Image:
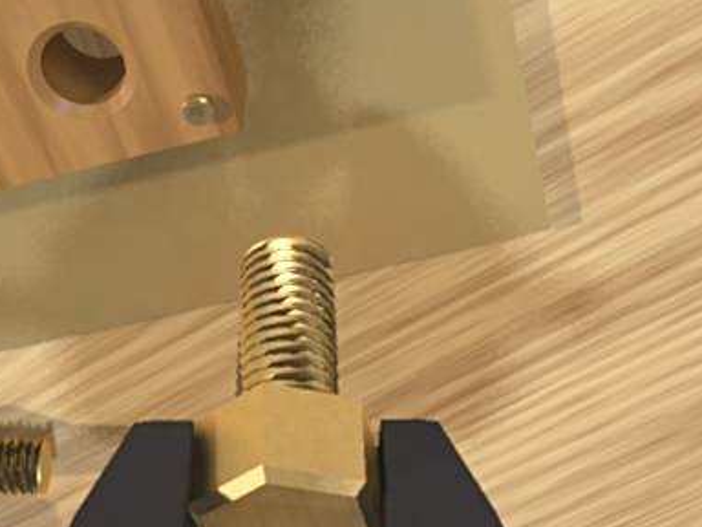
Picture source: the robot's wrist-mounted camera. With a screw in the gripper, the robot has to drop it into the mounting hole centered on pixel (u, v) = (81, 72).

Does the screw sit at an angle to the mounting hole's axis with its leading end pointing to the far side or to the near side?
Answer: near side

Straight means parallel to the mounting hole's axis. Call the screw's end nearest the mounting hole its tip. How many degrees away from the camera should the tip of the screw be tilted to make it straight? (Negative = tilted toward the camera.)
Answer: 11°

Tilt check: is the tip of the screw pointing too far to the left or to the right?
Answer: left

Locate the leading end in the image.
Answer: [287, 265]

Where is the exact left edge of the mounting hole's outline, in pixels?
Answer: [38, 63]

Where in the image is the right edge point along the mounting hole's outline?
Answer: [124, 80]

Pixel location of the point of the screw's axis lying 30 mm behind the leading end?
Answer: [287, 467]

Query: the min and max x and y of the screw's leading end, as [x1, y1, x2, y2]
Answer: [242, 233, 333, 295]

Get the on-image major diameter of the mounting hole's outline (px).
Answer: 89 px

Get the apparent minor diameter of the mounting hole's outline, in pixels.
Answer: 75 px

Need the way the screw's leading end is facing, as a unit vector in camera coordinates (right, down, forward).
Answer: [-0.03, -0.74, 0.67]

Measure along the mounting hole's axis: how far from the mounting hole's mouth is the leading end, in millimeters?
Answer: 41 mm

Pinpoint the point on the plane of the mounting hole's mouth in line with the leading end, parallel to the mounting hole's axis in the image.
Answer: [290, 112]

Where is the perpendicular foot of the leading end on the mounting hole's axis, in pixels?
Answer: [29, 221]

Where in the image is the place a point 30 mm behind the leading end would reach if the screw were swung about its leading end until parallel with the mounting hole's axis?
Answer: [284, 430]
